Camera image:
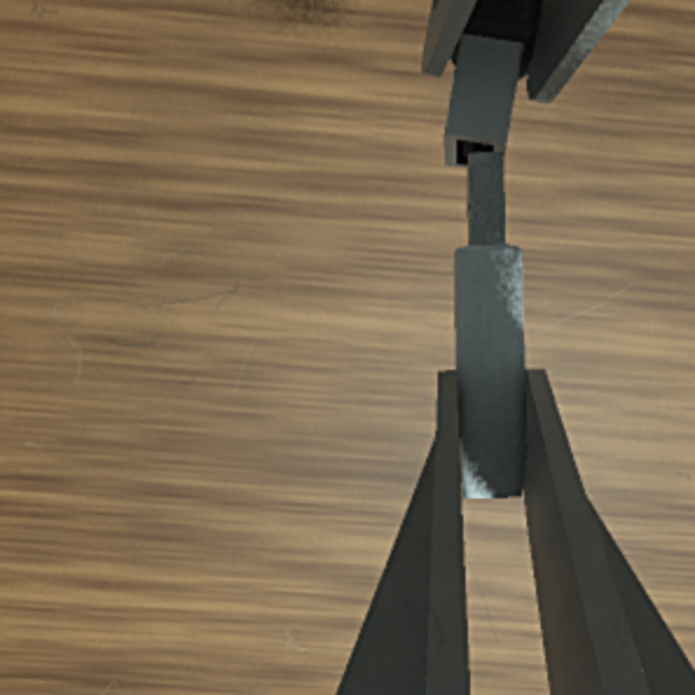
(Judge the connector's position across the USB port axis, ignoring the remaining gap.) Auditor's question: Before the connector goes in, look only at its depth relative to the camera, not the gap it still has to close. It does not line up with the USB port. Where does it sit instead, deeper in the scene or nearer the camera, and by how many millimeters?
Nearer the camera, 5 mm
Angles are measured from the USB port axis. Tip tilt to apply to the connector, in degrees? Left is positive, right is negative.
-11°
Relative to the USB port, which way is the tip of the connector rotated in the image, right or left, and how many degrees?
Left, 11 degrees
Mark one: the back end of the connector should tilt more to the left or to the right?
left
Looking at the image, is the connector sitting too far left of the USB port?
No
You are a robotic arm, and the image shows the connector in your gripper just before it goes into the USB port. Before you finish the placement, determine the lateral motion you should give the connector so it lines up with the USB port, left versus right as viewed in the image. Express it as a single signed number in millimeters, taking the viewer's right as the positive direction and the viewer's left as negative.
-2 mm
